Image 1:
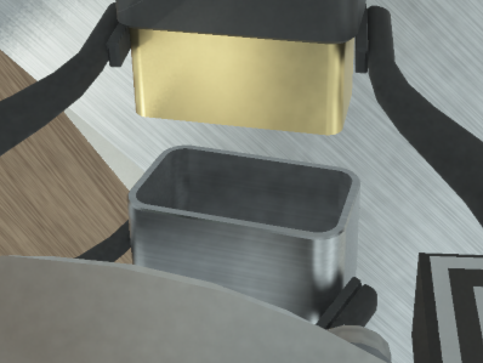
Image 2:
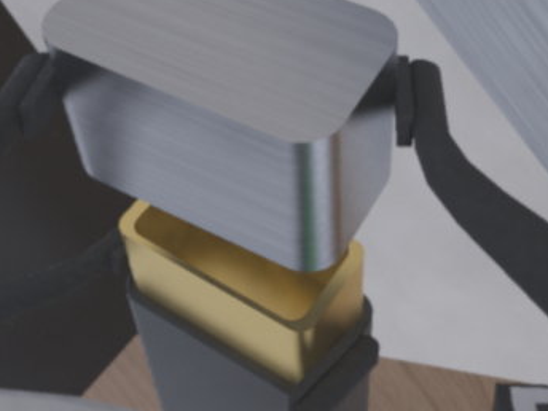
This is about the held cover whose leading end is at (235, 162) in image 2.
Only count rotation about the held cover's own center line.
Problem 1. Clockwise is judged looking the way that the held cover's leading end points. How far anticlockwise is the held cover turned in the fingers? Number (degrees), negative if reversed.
-26
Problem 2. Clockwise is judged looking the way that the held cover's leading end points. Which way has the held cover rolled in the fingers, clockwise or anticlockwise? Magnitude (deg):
Clockwise, 26 degrees
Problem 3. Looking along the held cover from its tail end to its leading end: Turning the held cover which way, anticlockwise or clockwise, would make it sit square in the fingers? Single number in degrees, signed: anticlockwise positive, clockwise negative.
26
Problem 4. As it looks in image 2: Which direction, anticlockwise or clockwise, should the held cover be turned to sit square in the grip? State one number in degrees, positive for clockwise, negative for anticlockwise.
-26
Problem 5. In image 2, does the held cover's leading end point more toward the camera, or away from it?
Away
